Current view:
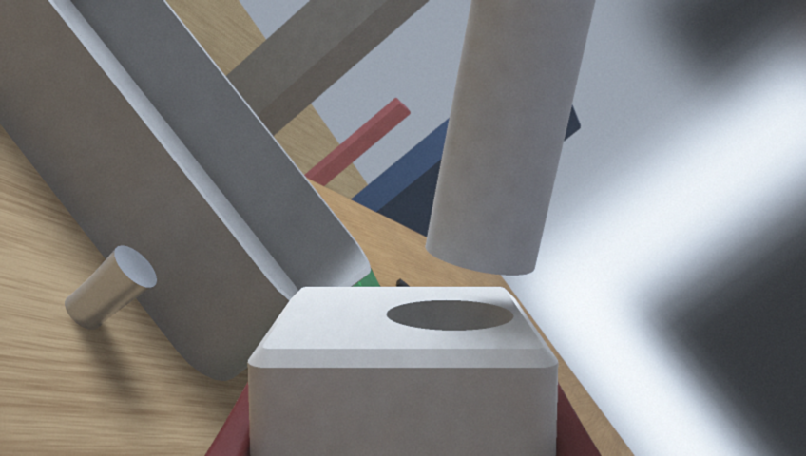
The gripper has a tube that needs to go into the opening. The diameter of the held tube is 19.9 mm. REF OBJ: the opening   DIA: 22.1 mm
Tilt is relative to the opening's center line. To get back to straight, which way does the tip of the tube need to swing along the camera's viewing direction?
Toward the camera
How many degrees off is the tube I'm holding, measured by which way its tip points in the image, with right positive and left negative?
-10°
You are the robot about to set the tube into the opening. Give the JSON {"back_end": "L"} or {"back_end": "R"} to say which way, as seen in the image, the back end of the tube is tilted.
{"back_end": "R"}
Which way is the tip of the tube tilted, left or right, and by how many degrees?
Left, 10 degrees
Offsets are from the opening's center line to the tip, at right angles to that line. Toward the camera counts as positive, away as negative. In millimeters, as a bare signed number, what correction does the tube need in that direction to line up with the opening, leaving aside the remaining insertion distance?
5.2
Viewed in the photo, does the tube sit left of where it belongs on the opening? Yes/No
No
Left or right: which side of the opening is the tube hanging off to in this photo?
right
